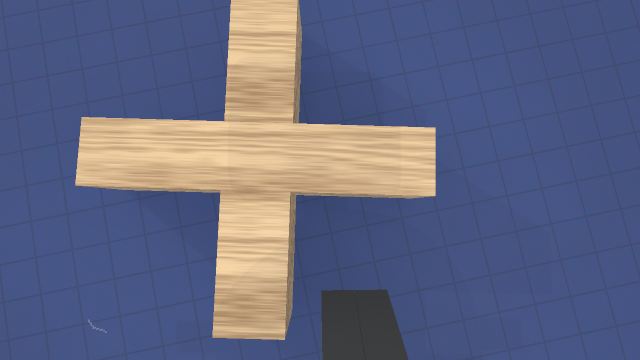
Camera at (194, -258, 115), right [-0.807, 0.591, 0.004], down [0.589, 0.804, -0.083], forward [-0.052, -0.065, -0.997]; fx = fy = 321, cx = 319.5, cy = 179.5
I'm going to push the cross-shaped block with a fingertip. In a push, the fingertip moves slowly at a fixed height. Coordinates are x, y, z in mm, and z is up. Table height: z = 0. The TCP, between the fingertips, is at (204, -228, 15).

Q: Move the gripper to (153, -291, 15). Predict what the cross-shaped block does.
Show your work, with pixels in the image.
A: The push goes from (352, 307) to (361, 49).
In the image, it goes mostly up.
The center of mass is at (264, 162).
The push's line passes right of the center of mass.
Pushing up, right of the center of mass, turns it counterclockwise.
Answer: It slides, and turns counterclockwise by about 50° (seen from above).
